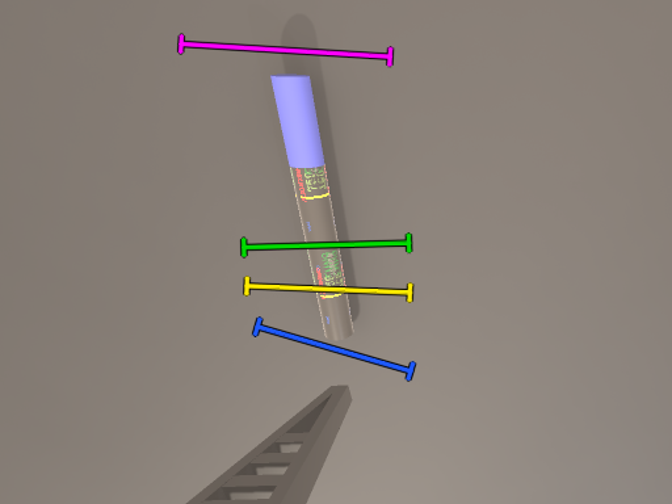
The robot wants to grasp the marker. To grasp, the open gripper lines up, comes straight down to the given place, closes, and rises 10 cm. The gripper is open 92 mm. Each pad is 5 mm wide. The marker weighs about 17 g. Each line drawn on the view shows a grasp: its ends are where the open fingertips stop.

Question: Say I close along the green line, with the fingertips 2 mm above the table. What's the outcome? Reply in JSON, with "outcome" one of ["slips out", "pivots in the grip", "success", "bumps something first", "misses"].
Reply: {"outcome": "success"}
